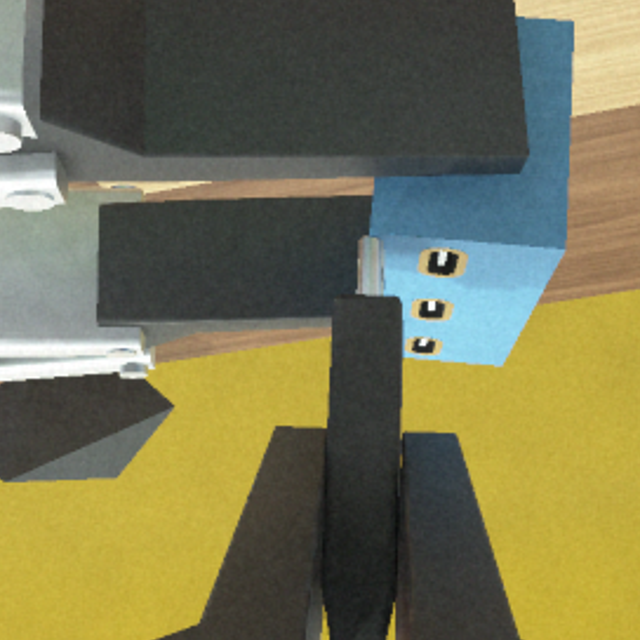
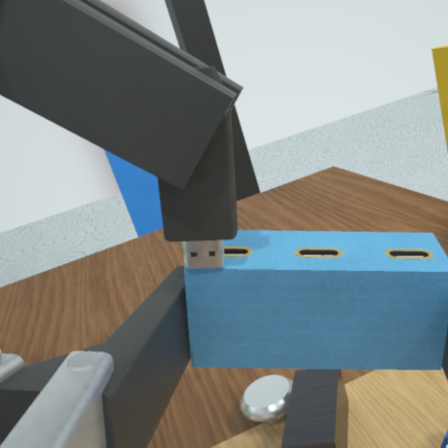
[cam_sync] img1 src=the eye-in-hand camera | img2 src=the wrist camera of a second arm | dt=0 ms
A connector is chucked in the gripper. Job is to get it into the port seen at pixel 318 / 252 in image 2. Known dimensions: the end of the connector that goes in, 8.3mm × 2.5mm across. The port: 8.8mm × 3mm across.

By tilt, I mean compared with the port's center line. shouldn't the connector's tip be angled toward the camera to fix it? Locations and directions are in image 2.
no

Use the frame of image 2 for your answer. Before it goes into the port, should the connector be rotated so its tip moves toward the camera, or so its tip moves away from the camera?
It should be rotated so its tip moves away from the camera.

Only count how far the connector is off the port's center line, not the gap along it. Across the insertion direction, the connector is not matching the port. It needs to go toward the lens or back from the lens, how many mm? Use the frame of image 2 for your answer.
Back from the lens, 6.1 mm.

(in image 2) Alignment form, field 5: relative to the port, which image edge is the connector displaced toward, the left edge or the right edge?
Left edge

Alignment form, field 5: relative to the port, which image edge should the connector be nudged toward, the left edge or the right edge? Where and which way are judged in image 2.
Right edge

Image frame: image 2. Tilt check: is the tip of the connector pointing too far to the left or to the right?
right

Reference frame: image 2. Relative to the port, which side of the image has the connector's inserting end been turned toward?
Right
